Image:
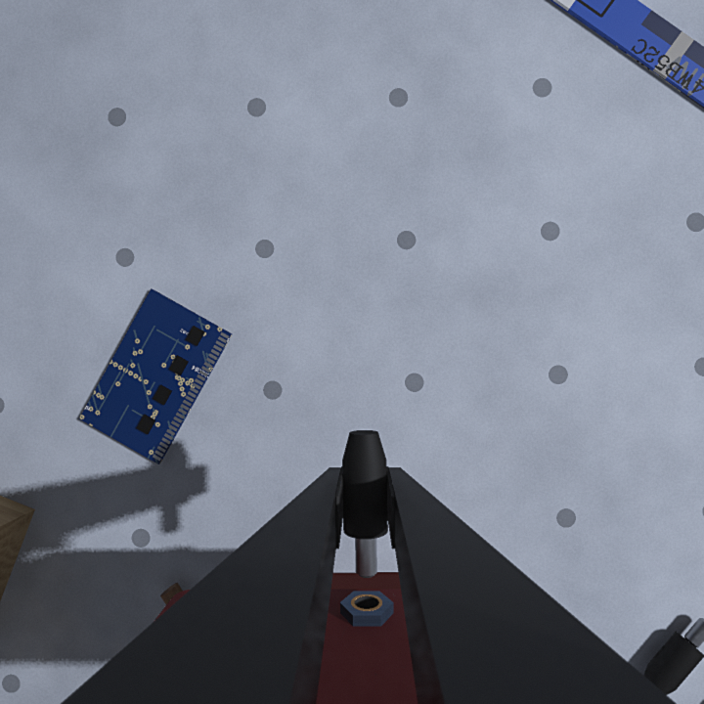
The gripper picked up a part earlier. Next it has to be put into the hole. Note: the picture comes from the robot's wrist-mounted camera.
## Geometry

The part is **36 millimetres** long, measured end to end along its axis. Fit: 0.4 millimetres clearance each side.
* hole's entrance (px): (366, 602)
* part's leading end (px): (366, 574)
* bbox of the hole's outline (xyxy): [354, 596, 379, 609]
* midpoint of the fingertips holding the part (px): (364, 487)
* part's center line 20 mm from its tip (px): (365, 494)
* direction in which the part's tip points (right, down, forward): [0.02, 1.00, 0.00]
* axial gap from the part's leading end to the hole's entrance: 7.1 mm
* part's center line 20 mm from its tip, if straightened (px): (365, 494)
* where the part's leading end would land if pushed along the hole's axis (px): (366, 602)
